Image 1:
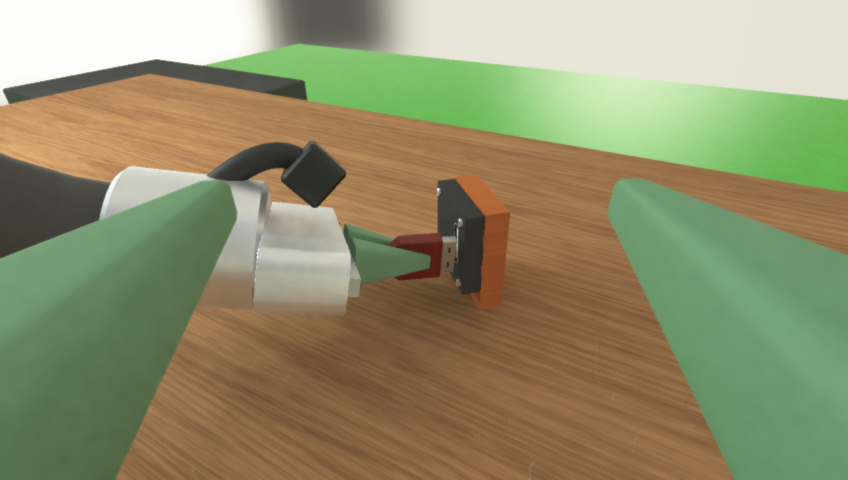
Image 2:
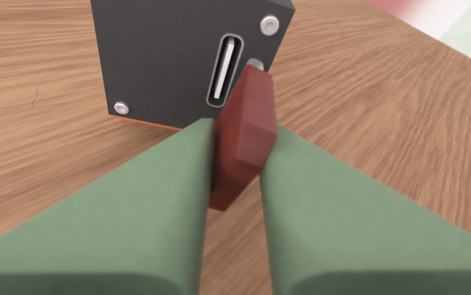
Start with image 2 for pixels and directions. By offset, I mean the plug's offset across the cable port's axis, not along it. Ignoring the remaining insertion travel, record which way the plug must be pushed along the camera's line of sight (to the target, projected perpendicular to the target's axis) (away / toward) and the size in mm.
Toward, 4.6 mm
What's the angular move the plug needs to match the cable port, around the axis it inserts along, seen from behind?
8 degrees counterclockwise
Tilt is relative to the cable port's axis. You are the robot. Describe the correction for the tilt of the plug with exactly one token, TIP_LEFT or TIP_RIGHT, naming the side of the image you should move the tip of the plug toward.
TIP_LEFT
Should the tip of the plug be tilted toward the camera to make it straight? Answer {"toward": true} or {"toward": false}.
{"toward": true}
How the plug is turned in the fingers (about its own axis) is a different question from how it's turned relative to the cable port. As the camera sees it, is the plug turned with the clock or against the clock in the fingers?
with
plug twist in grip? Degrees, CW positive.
+25°
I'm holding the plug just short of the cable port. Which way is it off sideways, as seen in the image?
Right.
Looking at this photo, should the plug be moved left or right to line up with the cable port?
It should be moved left.
